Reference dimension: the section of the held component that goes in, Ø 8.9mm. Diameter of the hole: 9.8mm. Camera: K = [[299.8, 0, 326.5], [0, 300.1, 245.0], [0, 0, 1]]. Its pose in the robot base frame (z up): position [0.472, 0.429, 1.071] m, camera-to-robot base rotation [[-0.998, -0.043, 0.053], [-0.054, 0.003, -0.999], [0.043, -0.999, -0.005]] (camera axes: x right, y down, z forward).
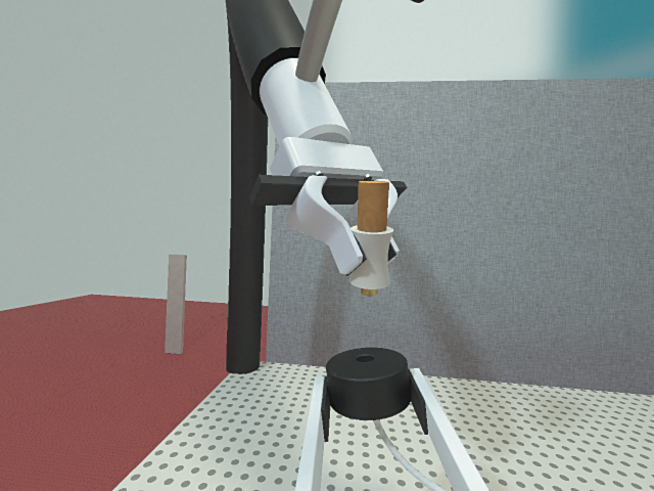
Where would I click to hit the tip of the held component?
(368, 292)
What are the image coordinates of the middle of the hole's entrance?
(365, 358)
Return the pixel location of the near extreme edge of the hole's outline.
(365, 361)
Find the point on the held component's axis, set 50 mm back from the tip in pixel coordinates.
(373, 198)
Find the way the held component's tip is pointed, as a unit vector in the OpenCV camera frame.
[0.00, 0.96, 0.28]
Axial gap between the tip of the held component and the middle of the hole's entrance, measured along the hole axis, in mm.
34.5 mm
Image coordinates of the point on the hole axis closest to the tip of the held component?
(358, 293)
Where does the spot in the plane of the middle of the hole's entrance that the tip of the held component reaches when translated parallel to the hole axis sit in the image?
(375, 357)
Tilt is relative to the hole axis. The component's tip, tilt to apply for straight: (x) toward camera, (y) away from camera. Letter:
x
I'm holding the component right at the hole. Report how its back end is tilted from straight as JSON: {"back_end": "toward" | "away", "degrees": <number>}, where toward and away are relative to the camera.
{"back_end": "toward", "degrees": 16}
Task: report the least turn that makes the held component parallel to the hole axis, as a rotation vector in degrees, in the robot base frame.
[16, 7, -2]
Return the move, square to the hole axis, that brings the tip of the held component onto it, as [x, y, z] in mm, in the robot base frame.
[5.6, -0.8, -0.9]
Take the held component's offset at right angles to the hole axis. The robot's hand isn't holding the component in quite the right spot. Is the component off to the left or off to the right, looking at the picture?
It's off to the right.
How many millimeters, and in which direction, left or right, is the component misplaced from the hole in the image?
5.7 mm, right
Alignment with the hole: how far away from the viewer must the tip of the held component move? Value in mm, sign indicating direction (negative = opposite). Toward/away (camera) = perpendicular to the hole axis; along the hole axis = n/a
0.5
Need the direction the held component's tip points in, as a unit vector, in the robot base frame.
[-0.02, -0.27, -0.96]
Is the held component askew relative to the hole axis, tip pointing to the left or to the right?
left
